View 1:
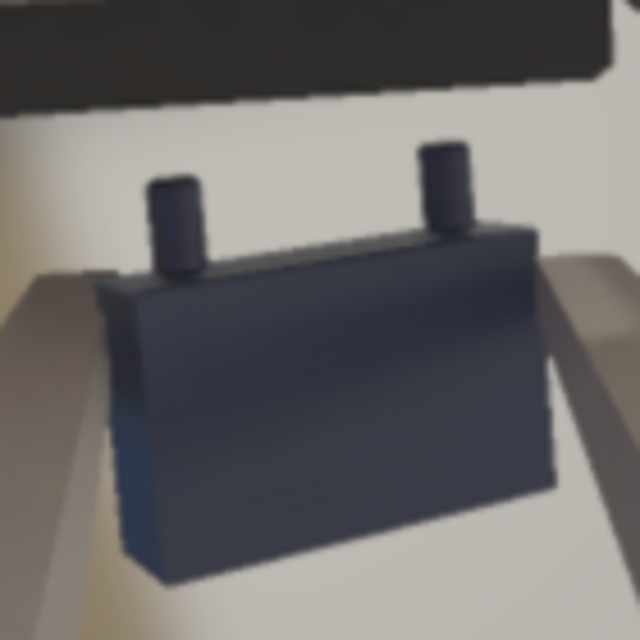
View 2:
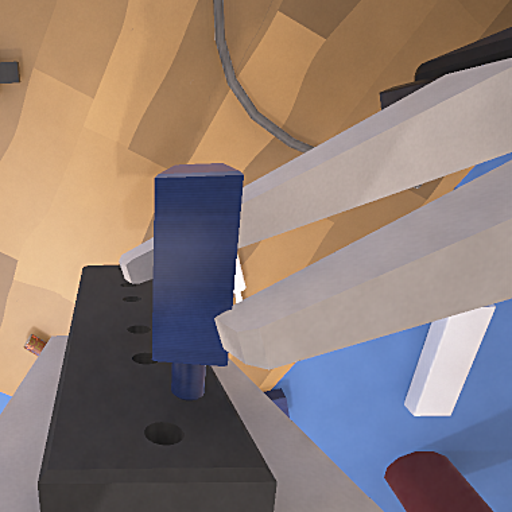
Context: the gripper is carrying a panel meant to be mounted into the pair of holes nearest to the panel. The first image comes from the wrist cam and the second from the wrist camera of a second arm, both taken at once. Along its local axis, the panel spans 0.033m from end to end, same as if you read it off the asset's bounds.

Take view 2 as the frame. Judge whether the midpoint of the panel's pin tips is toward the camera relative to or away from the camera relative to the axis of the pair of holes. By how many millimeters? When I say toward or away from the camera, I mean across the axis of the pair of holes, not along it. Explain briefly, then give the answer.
View 2: leading end at (189, 355), pair of holes at (153, 389)
View 1: leading end at (313, 158), pair of holes at (317, 94)
Let g be the gap along the axis, d the offset away from view 2's camera, and s the offset to the right in view 2
s ≈ 6.3 mm
In view 2 it looks 6.3 mm out along the axis: 0.87 g + 0.48 d - 0.02 s = 6.3
In view 1 it looks -0.6 mm across the axis (right is positive): -0.9 d + 0.44 s = -0.6
Solving: g = 5.3 mm, d = 3.7 mm
So: Away, 3.7 mm
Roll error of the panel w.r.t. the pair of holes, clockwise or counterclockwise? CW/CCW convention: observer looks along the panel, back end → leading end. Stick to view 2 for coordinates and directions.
Clockwise
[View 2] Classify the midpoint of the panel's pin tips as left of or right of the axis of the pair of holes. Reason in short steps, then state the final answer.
Leading end at (189, 355), pair of holes at (153, 389)
Gap along the axis ≈ 5.3 mm
Pushed straight in, it lands at (188, 381)
Its miss has a component of 34.9 px right
Scale that way ≈ 5.57 px/mm
Offset = 34.9 / 5.57 = 6.3 mm
So: Right
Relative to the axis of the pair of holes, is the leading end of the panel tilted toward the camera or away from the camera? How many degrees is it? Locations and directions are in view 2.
Away, 2 degrees
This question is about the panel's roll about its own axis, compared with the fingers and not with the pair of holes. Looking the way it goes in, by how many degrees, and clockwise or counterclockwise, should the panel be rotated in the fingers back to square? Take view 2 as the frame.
It should be rotated 26° counterclockwise back to square.
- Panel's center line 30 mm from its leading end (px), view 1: (343, 495)
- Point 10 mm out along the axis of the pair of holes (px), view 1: (322, 203)
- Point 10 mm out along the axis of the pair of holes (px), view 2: (153, 338)
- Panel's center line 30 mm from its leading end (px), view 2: (197, 184)
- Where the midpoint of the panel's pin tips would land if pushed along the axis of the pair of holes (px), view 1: (310, 97)
